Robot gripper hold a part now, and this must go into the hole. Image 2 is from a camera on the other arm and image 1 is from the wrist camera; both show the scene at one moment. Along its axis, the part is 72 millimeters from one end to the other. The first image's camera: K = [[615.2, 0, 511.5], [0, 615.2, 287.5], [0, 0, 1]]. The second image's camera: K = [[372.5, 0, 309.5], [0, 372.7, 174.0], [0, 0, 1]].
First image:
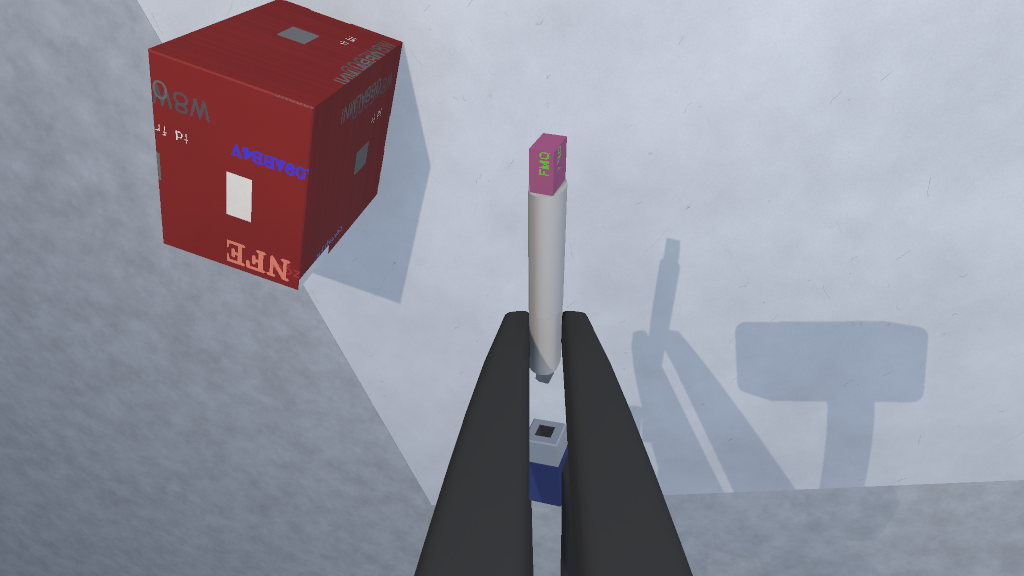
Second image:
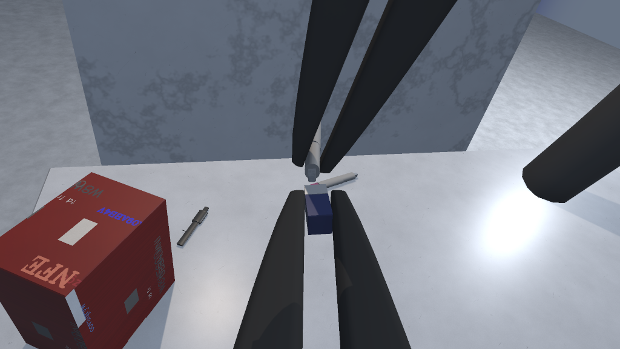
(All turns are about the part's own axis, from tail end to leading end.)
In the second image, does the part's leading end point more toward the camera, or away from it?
Toward
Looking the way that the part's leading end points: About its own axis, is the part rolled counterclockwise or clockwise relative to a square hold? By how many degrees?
21° clockwise
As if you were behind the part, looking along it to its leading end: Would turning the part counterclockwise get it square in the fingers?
Yes
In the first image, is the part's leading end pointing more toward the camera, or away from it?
Away
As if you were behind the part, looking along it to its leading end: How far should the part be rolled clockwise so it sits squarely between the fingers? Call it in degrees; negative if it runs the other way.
-21
